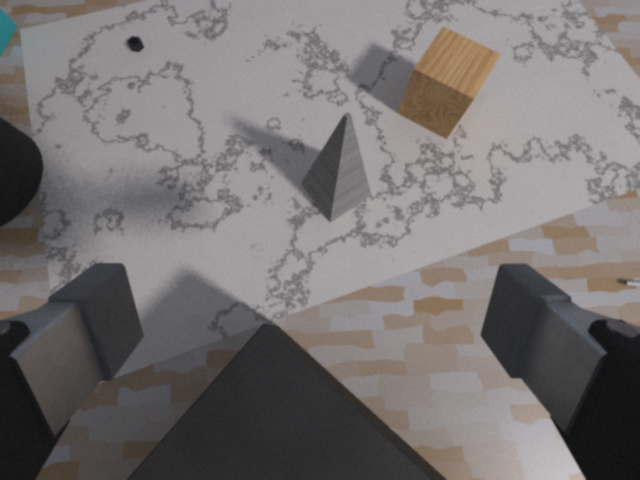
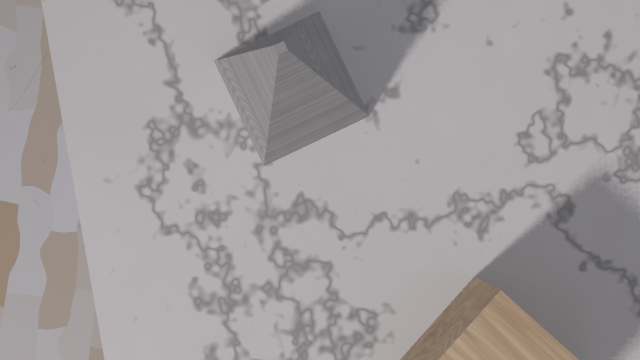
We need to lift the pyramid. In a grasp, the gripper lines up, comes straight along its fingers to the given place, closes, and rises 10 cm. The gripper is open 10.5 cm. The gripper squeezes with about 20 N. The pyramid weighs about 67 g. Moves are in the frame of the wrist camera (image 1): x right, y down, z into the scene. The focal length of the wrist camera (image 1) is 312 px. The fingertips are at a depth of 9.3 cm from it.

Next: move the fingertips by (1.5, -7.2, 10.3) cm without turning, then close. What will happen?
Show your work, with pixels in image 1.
Open fingertips: (257, 154) and (423, 155)
Their height above the table: 8.3 cm
Way in: clear.
Between the pads: nothing. They close 0.3 cm short of it.
Answer: The fingers miss it, and close on air.
